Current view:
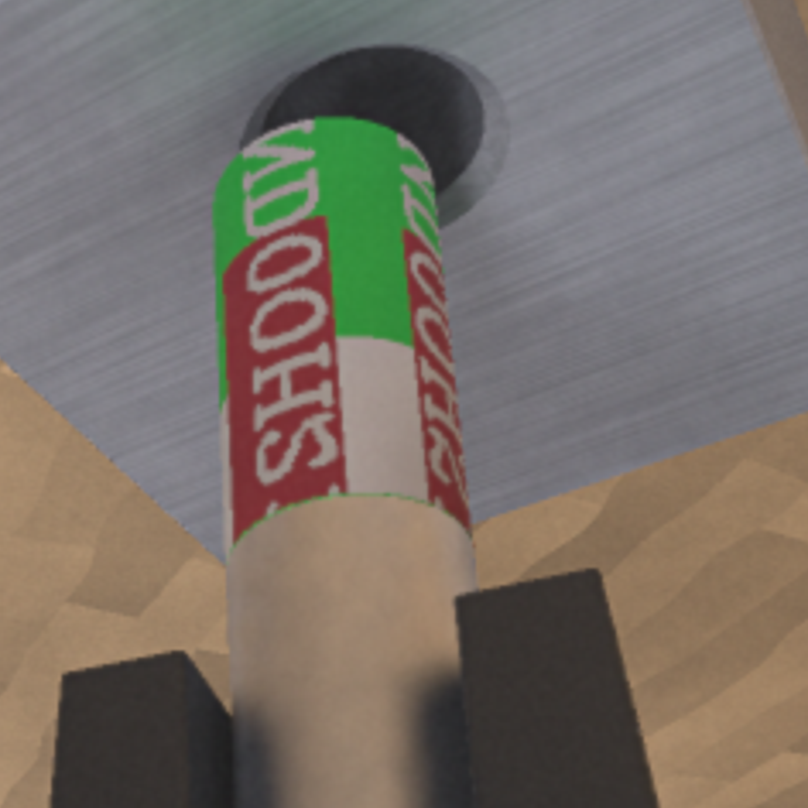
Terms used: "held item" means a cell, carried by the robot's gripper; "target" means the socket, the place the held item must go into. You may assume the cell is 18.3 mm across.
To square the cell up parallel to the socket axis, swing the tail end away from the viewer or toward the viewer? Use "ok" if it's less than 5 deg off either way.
ok
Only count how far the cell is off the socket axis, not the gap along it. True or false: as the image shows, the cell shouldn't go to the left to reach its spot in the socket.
True
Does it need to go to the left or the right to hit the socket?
right
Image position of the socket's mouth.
(373, 153)
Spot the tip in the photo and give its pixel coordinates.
(322, 200)
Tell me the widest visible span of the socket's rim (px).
227 px
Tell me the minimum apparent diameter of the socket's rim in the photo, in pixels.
167 px
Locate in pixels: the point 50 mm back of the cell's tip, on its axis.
(361, 727)
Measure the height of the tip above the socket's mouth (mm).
5.1 mm
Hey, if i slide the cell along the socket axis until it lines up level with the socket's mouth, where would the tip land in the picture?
(318, 154)
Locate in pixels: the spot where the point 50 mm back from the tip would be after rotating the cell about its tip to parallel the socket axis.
(359, 729)
